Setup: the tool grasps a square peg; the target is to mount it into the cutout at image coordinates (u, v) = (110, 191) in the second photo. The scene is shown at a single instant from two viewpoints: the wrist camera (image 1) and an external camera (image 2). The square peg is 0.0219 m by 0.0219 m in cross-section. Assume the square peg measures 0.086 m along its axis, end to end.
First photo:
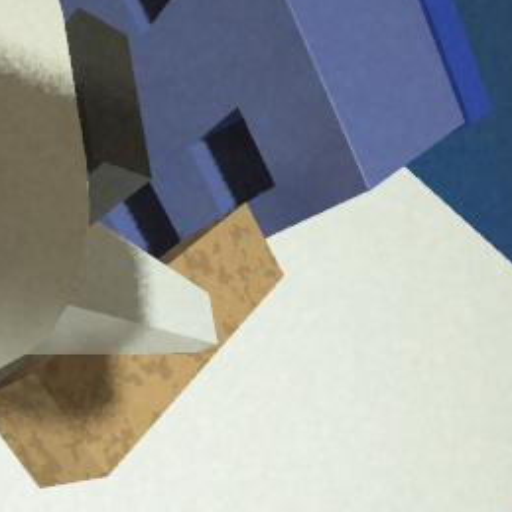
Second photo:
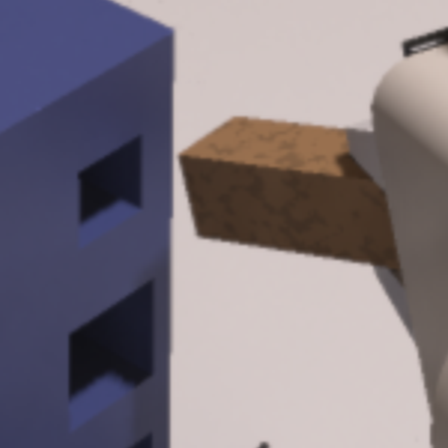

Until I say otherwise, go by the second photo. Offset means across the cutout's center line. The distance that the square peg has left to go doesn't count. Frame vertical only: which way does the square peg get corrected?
Toward the bottom
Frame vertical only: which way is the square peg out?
Toward the top
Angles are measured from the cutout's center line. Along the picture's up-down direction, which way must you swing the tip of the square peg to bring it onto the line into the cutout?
Upward
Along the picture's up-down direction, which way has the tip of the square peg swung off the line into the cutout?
Downward
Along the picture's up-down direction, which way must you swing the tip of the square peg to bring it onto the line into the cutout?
Upward
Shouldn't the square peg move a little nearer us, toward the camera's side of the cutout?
Yes
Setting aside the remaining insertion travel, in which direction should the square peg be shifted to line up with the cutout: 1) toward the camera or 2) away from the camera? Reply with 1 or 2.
1
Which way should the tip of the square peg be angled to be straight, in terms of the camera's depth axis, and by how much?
Toward the camera, 10°
